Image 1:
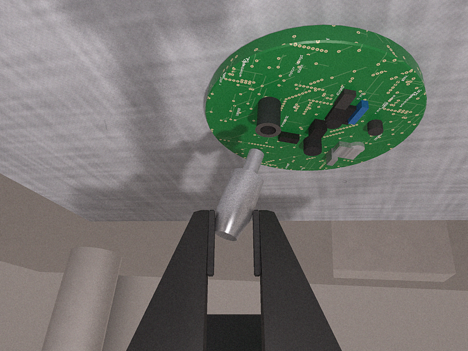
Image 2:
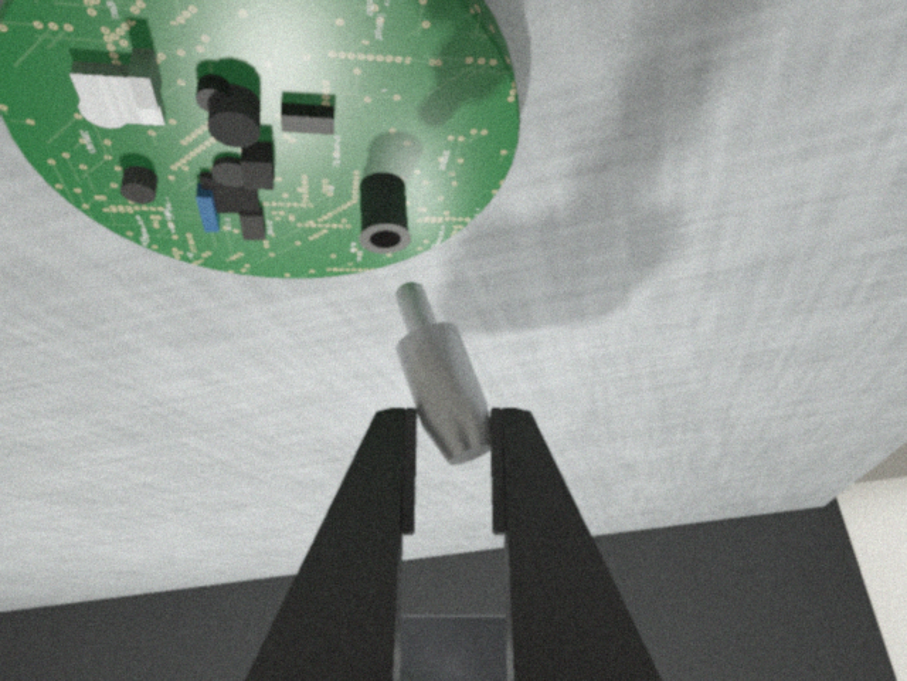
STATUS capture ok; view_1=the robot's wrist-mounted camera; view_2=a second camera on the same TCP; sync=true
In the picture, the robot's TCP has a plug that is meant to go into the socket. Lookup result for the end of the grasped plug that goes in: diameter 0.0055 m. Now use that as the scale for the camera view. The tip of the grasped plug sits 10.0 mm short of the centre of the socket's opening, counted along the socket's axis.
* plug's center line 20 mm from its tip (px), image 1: (238, 200)
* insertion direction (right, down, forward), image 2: [-0.09, -0.90, 0.43]

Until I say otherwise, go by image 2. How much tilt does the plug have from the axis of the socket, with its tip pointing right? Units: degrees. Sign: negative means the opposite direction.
-15
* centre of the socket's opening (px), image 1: (268, 130)
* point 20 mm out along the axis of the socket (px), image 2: (390, 336)
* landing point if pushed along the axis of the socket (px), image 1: (258, 127)
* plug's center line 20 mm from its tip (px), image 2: (444, 385)
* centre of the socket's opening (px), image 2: (385, 239)

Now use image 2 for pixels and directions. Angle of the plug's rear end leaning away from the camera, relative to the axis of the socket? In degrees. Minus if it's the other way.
0

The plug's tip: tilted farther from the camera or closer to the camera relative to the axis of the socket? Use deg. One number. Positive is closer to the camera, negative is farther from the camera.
0
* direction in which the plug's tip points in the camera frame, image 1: [0.33, -0.84, 0.42]
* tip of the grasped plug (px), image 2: (407, 287)
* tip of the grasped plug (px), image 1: (257, 151)
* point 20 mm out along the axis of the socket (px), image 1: (265, 178)
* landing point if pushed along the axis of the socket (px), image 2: (404, 241)
